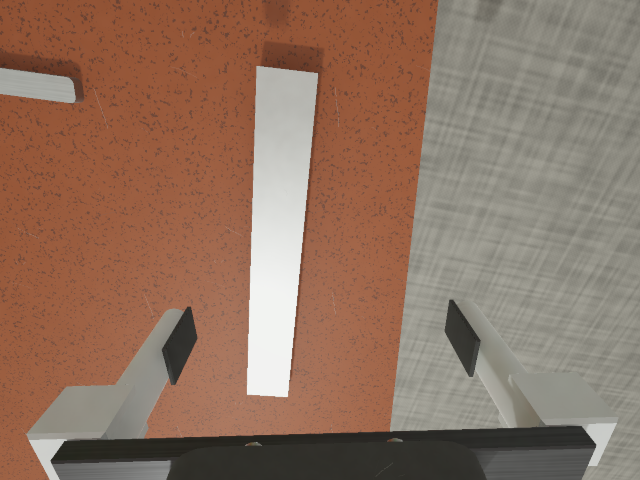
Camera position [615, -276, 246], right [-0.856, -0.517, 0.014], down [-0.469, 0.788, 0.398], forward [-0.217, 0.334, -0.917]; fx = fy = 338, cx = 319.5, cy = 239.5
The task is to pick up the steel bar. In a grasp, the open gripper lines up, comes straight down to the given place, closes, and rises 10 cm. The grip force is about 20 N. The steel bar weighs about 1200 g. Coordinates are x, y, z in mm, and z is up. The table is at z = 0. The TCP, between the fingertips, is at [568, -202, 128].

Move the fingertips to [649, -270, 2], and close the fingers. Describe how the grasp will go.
It swings in the fingers, since they grip too far from its center of mass.

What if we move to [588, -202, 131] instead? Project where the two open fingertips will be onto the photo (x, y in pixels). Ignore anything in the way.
[144, 306] and [410, 298]

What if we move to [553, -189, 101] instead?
[228, 319] and [434, 314]
